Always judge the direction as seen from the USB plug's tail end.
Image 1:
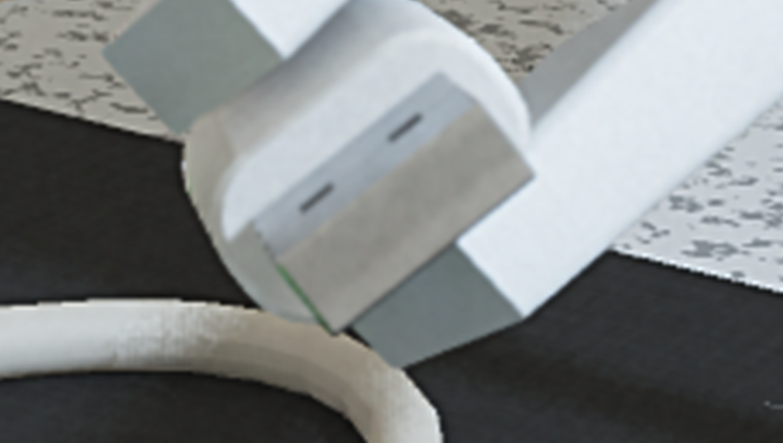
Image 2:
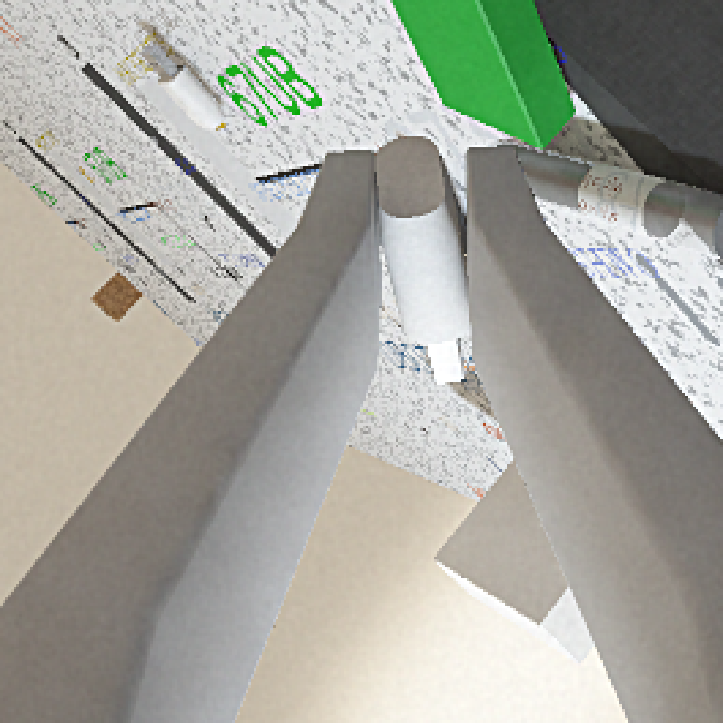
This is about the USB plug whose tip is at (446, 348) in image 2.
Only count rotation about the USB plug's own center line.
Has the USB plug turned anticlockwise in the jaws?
Yes
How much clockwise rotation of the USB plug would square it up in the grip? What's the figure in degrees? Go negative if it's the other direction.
5
